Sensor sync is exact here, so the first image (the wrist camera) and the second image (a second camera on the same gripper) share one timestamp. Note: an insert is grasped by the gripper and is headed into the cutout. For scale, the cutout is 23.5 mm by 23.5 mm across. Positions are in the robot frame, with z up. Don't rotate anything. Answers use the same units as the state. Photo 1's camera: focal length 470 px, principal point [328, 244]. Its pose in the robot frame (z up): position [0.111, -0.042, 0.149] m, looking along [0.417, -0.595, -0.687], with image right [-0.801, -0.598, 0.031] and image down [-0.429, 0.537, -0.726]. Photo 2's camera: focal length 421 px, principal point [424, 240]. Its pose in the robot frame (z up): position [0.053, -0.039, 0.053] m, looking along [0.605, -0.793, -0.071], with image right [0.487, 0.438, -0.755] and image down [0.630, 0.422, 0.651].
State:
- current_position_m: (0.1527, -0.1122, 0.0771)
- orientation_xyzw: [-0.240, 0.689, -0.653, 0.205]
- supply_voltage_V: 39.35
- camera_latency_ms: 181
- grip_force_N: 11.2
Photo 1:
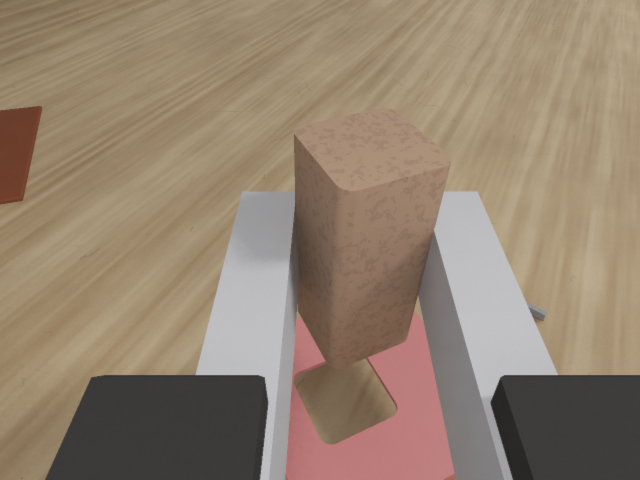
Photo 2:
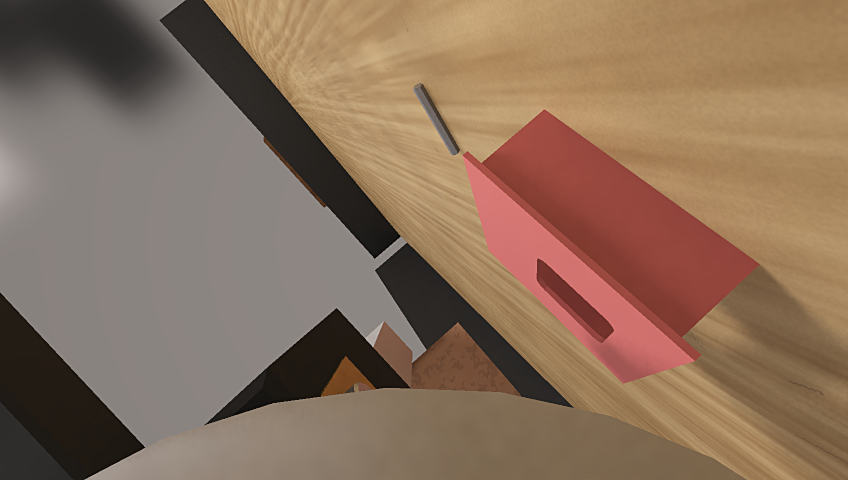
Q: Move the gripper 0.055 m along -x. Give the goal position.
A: (0.0977, -0.1122, 0.0771)
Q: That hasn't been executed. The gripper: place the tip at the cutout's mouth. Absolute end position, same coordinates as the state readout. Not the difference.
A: (0.1494, -0.1068, 0.0523)
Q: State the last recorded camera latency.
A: 181 ms
